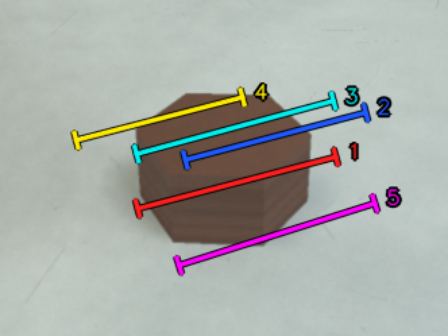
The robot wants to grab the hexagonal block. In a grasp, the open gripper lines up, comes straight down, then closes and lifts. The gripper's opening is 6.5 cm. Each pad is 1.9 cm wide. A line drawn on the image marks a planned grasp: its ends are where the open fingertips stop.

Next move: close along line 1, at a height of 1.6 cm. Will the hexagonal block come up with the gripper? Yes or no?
Yes
